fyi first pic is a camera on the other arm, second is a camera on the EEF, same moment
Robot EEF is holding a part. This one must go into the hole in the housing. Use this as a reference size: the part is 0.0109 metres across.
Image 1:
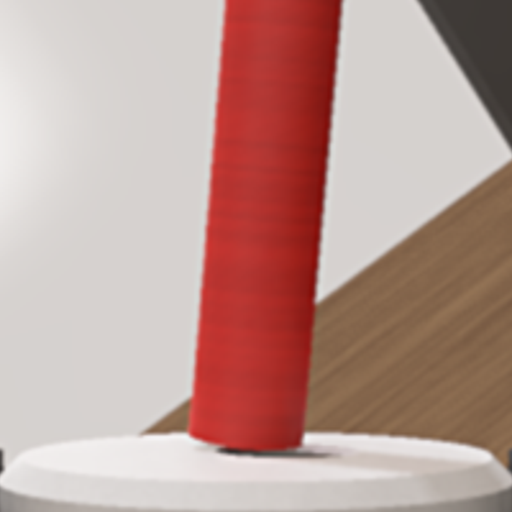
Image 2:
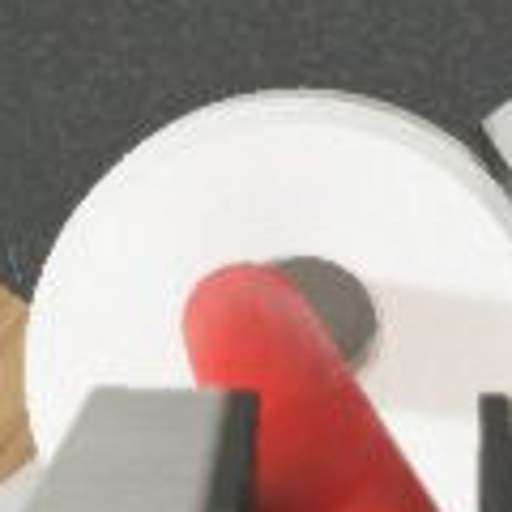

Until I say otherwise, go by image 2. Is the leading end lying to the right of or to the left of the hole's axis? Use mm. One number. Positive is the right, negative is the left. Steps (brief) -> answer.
Leading end at (244, 325), hole at (305, 327)
Gap along the axis ≈ 0.8 mm
Pushed straight in, it lands at (245, 323)
Its miss has a component of 60.5 px to the left
Scale that way ≈ 11.78 px/mm
Offset = 60.5 / 11.78 = 5.1 mm
=> -5.1
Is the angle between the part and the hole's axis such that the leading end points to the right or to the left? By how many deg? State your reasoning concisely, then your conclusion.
Leading end at (244, 325)
50 mm back along its center line: (293, 428)
If it were straight, that would be at (211, 427)
The difference has a component of 81.2 px to the right
At about 14.74 px/mm, that's 81.2 / 14.74 = 5.5 mm
Its tail end leans asin(5.5 / 50) = 6° that way, so its leading end points to the left
=> 6° left
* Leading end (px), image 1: (245, 439)
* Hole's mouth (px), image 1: (287, 450)
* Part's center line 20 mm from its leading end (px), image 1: (264, 228)
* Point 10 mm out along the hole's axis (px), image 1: (287, 343)
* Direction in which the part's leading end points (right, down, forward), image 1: [-0.09, 0.99, 0.12]
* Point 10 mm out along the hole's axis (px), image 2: (302, 344)
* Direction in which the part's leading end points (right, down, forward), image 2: [-0.14, -0.09, 0.99]
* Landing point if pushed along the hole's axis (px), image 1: (245, 447)
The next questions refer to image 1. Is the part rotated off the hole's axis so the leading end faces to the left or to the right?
Left
